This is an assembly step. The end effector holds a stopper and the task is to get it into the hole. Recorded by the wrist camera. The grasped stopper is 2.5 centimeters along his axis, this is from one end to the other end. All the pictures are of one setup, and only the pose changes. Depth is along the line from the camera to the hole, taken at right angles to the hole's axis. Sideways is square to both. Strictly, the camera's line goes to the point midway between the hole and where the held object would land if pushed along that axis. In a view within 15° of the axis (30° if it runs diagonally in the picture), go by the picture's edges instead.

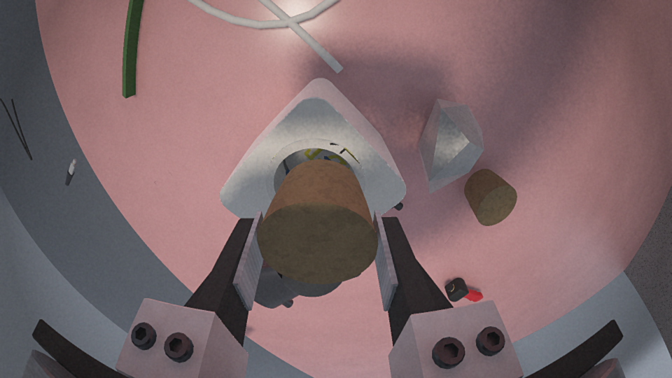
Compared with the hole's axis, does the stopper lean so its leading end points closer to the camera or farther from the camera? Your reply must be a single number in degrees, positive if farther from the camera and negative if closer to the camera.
-1.1

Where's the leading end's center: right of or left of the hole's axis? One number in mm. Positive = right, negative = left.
2

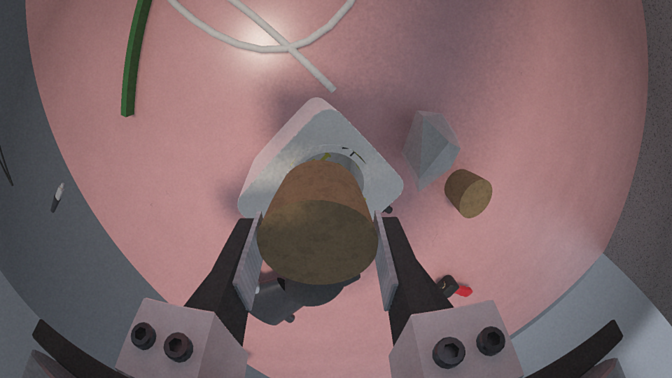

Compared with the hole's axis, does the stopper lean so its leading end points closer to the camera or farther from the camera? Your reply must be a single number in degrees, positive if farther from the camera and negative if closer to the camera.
-4.0

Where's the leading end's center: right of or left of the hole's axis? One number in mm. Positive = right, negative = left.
-4

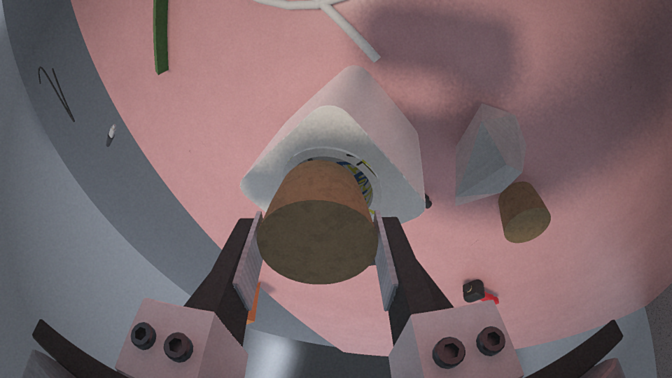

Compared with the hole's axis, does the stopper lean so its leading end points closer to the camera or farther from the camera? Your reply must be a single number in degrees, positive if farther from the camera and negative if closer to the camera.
13.6

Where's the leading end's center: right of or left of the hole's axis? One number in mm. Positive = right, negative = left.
-3

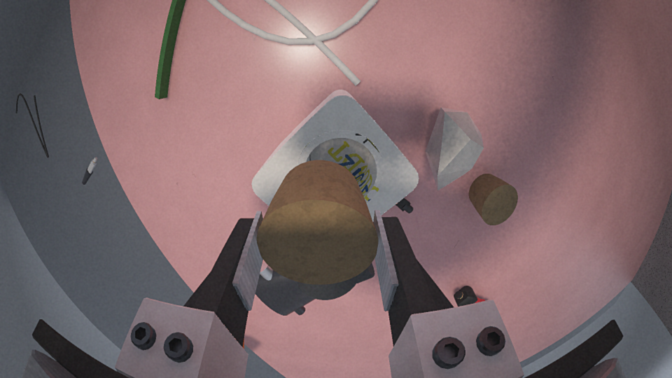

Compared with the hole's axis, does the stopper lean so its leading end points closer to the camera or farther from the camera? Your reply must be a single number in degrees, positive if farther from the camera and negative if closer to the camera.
-6.8

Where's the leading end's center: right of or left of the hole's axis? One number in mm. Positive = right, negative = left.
-8

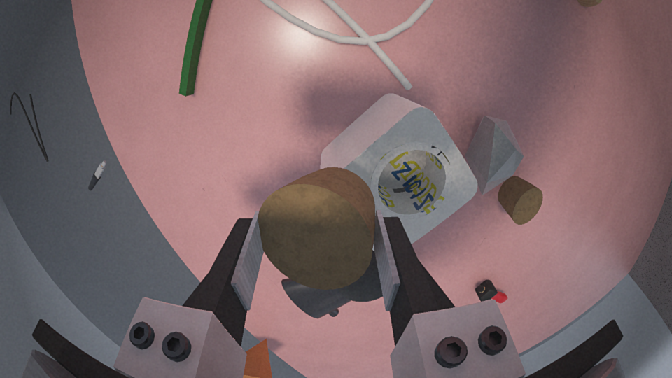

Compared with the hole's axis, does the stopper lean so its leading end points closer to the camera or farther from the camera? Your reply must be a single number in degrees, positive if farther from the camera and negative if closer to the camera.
13.7

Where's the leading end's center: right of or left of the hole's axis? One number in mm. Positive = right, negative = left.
-31

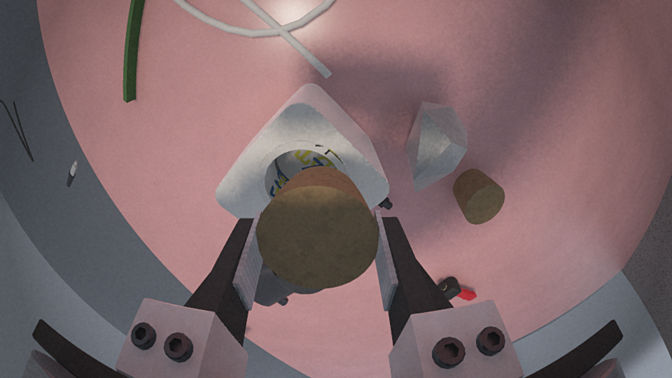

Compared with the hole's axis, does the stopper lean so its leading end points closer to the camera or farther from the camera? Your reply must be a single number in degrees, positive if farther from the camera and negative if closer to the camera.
11.3

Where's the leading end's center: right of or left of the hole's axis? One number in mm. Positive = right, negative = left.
7

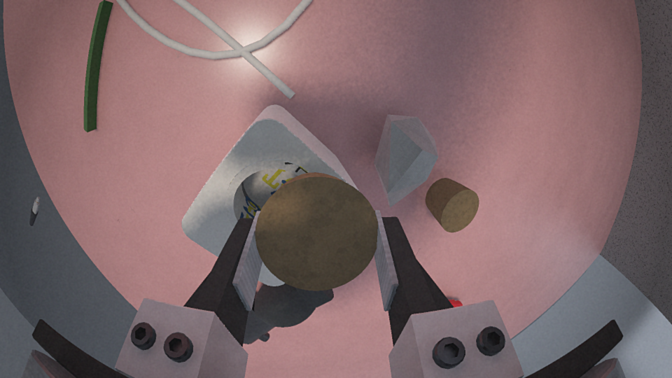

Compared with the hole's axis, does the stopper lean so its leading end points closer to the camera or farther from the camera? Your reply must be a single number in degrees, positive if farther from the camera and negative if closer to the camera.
13.4

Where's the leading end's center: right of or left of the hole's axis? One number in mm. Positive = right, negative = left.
14

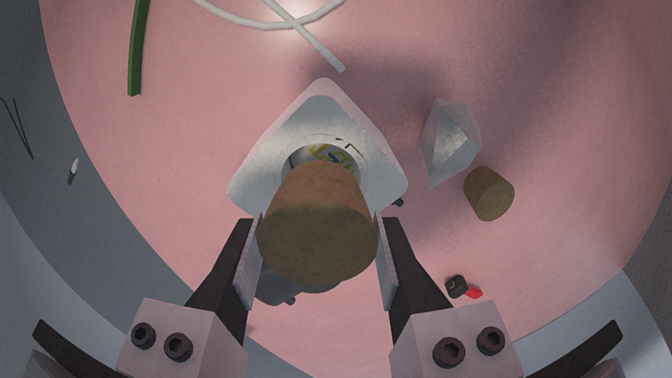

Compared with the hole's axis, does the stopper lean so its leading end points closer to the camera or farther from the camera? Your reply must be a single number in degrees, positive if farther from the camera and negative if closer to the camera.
0.0

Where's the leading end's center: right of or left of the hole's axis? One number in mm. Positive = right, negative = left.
0
